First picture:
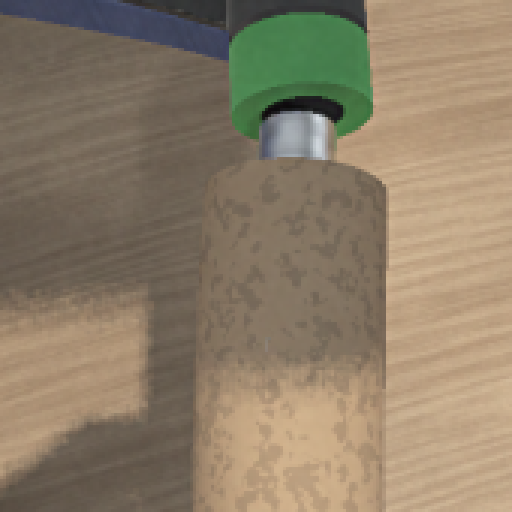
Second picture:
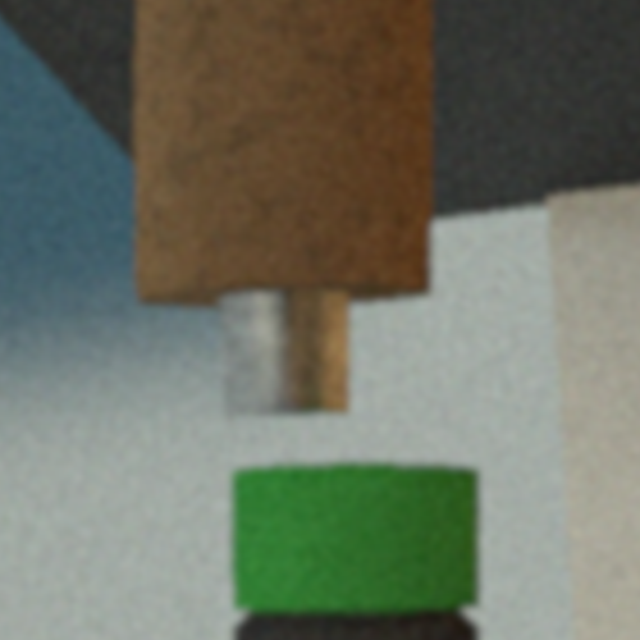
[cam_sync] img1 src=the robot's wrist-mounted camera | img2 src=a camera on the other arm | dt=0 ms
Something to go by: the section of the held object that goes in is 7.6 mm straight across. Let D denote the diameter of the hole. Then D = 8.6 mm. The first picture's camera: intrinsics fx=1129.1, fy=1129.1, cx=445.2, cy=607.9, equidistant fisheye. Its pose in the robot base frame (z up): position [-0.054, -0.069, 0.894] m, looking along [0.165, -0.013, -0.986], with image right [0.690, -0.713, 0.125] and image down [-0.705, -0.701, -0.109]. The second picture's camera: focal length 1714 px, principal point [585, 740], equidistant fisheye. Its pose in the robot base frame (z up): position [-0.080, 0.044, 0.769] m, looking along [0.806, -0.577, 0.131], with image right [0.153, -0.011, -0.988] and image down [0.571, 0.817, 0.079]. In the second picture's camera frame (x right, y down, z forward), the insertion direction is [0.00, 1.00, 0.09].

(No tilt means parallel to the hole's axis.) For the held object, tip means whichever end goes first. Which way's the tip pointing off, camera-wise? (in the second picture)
Away from the camera.
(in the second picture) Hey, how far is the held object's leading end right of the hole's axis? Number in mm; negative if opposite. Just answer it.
-4.1
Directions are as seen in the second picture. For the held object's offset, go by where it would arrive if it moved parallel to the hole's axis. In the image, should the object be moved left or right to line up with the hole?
Right
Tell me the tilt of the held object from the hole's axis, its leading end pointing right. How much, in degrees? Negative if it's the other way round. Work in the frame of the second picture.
1.4
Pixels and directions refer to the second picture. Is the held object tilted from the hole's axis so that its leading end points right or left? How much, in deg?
Right, 1.4°
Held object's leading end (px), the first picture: [298, 128]
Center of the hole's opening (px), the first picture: [302, 115]
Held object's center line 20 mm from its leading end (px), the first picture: [291, 323]
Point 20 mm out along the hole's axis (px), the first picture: [314, 300]
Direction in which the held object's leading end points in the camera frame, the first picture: [0.00, -1.00, 0.02]
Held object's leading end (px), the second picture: [286, 415]
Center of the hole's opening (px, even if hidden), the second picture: [355, 471]
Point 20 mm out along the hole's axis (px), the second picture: [359, 138]
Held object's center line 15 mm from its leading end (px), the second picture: [283, 162]
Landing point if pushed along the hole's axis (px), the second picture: [286, 472]
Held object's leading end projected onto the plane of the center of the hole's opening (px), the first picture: [296, 97]
